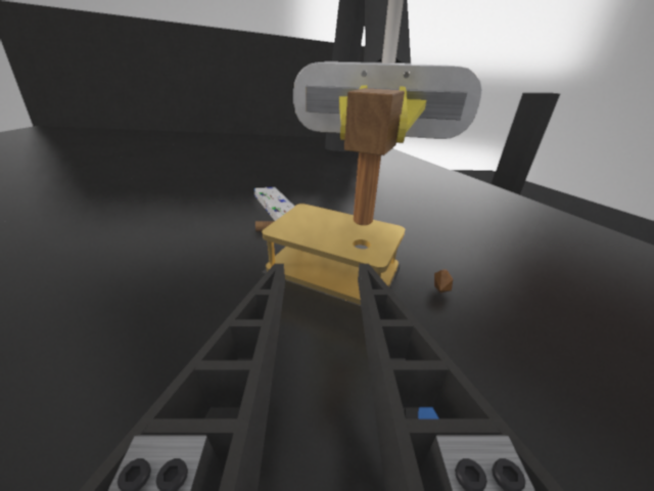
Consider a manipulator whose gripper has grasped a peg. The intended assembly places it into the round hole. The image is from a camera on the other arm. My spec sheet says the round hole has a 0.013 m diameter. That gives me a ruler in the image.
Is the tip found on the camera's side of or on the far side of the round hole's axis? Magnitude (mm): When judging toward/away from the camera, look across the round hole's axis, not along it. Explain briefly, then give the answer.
Tip at [362, 221], round hole at [361, 244]
Gap along the axis ≈ 25.1 mm
Pushed straight in, it lands at [359, 254]
Its miss has a component of 10.5 px towards the camera
Scale that way ≈ 0.77 px/mm
Offset = 10.5 / 0.77 = 13.6 mm
Final answer: 13.6 mm to the camera's side
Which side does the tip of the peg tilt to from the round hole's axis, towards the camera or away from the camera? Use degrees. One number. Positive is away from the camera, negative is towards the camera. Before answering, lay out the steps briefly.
If it were straight, the peg would be seen about 62° from end-on
It's seen about 62° from end-on
Its tail end leans 62 - 62 = 0°
Final answer: 0
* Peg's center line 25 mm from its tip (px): [366, 184]
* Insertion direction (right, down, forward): [-0.02, 0.82, 0.57]
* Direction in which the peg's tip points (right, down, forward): [-0.02, 0.82, 0.57]
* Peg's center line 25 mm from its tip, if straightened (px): [366, 184]
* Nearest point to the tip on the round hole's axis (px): [365, 212]
